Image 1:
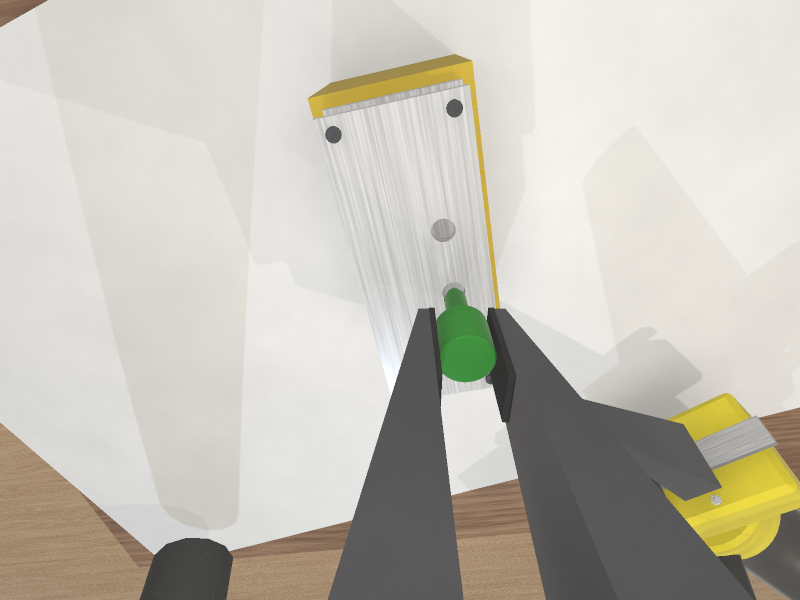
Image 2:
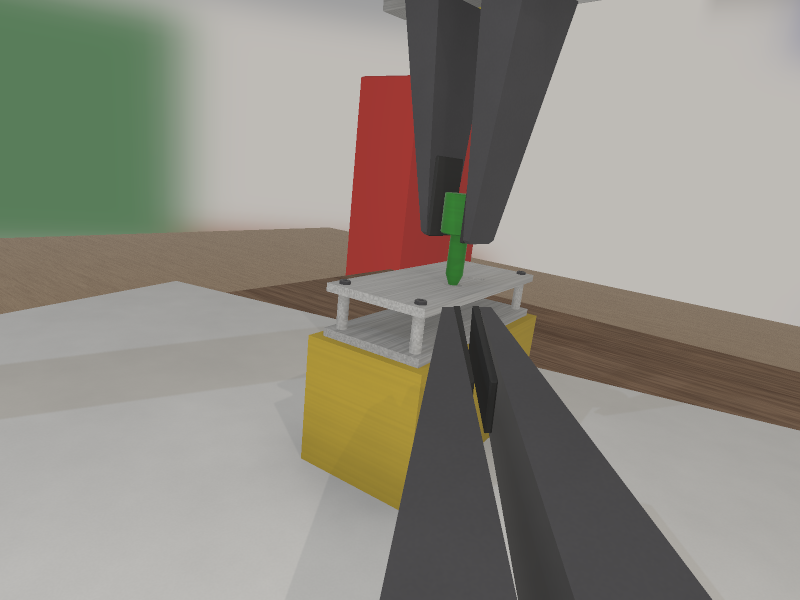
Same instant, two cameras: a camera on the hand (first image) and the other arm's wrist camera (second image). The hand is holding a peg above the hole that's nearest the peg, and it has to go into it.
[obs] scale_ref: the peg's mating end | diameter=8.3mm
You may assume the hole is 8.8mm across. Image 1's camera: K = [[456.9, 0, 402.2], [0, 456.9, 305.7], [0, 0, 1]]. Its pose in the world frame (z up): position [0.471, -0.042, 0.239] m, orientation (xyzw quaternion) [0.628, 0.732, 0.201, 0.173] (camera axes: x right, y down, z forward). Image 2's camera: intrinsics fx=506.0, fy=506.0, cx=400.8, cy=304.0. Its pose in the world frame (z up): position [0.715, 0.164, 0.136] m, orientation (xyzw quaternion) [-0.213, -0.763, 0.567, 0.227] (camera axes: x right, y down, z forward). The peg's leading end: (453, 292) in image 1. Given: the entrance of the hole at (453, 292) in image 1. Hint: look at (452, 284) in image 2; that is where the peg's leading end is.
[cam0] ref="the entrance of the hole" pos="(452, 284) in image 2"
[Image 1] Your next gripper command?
It's lined up and straight, so guide it straight in.
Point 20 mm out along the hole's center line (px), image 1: (459, 320)
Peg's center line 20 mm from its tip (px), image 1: (459, 320)
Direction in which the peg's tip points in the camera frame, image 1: [0.00, -0.51, 0.86]
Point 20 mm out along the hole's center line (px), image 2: (458, 243)
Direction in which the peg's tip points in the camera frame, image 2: [-0.11, 0.96, 0.25]
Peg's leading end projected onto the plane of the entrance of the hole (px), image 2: (452, 284)
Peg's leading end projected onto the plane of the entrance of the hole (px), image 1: (453, 292)

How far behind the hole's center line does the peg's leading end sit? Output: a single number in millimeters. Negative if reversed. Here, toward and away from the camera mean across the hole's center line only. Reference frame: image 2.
0.0
